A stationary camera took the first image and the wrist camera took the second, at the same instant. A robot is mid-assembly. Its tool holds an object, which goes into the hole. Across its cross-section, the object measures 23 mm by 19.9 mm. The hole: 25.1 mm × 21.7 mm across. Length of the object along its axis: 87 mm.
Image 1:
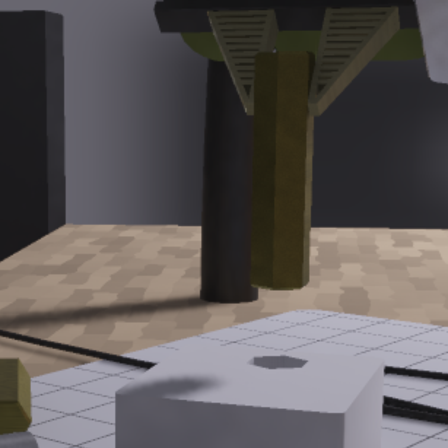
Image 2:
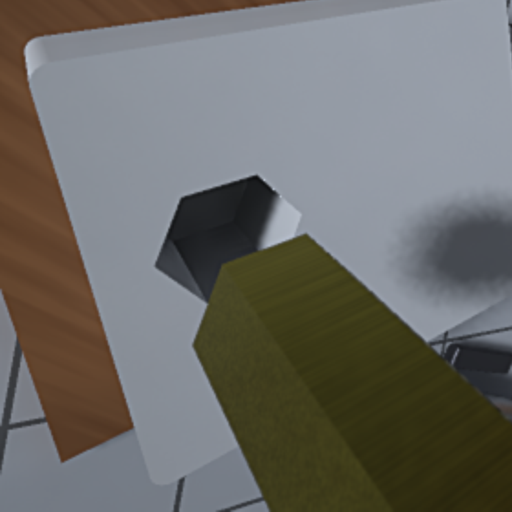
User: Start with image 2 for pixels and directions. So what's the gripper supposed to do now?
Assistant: Shift the object 0.9 mm right. Then push it straight in.
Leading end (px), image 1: (279, 286)
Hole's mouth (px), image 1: (277, 362)
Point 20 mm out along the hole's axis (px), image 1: (278, 310)
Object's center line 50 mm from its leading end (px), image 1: (282, 153)
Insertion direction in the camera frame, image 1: [0.01, 0.98, 0.21]
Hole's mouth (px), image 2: (233, 238)
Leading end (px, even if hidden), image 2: (276, 304)
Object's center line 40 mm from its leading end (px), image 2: (395, 458)
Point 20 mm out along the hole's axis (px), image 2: (264, 278)
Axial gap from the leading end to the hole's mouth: 29.2 mm
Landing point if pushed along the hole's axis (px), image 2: (227, 240)
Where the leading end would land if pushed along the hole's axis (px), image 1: (277, 361)

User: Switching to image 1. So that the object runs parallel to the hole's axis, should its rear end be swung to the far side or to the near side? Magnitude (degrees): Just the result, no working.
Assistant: 0°
